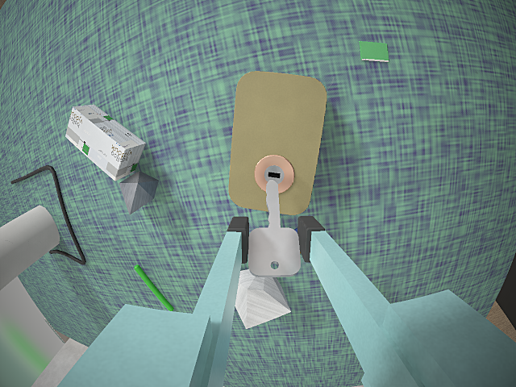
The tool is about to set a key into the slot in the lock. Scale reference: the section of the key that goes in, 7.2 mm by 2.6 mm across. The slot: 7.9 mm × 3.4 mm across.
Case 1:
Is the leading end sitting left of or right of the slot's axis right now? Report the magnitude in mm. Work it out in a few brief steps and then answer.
Leading end at (271,181), slot at (274,175)
Gap along the axis ≈ 17.2 mm
Pushed straight in, it lands at (273,173)
Its miss has a component of 0.8 px left
Scale that way ≈ 1.52 px/mm
Offset = 0.8 / 1.52 = 0.5 mm
=> Left, 0.5 mm

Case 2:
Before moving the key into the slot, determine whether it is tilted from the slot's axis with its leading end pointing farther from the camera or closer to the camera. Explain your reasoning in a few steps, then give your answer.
Leading end at (271,181)
50 mm back along its center line: (274,263)
If it were straight, that would be at (258,219)
The difference has a component of 48.0 px farther from the camera
At about 1.92 px/mm, that's 48.0 / 1.92 = 25.0 mm
Its tail end leans asin(25.0 / 50) = 30° that way, so its leading end points closer to the camera
=> Closer

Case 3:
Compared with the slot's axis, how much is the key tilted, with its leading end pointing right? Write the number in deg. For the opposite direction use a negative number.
-16

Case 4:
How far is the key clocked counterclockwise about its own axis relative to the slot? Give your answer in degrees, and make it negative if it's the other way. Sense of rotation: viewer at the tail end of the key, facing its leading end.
3

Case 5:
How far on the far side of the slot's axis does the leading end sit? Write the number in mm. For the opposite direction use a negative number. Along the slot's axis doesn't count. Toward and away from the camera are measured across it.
-1.0

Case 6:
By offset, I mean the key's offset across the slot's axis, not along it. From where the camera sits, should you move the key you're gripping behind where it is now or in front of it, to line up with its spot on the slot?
Behind
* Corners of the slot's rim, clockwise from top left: (268,171), (280,173), (279,178), (267,176)
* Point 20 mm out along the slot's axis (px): (271,184)
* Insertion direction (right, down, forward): [0.15, -0.35, 0.92]
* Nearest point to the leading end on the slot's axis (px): (271,183)
